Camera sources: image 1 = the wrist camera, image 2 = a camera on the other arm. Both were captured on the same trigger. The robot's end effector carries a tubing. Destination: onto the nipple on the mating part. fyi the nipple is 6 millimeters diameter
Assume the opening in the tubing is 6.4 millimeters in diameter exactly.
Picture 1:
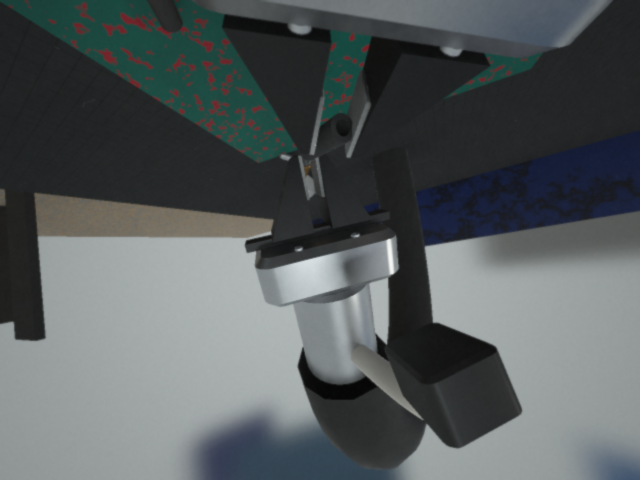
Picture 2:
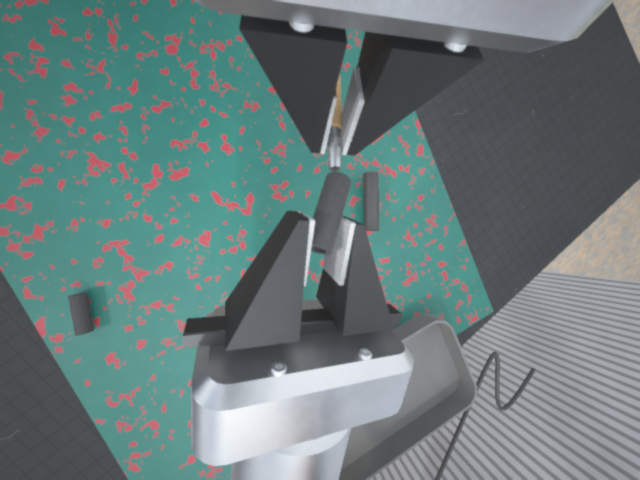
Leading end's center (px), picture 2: [338, 179]
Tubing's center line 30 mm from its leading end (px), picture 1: [341, 129]
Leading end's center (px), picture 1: [307, 149]
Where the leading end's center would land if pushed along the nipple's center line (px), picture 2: [338, 169]
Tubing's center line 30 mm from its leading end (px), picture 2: [318, 246]

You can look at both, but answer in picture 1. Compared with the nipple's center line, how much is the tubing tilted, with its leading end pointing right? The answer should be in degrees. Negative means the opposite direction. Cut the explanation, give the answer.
-19

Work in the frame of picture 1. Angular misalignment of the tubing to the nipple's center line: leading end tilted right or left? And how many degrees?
Left, 19°

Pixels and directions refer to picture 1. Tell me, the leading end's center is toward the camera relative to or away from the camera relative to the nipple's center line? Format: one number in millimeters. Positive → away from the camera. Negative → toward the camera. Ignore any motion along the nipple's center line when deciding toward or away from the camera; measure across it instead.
-0.6

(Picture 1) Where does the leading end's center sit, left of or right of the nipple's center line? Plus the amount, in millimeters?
Left, 1.4 mm
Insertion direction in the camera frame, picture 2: [-0.02, -0.99, 0.15]
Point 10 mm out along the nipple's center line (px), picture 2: [335, 191]
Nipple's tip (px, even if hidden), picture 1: [309, 152]
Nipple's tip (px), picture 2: [335, 168]
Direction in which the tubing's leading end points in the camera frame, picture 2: [0.28, -0.92, 0.29]
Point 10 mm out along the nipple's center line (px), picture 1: [312, 145]
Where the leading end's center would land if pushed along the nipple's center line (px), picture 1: [306, 152]
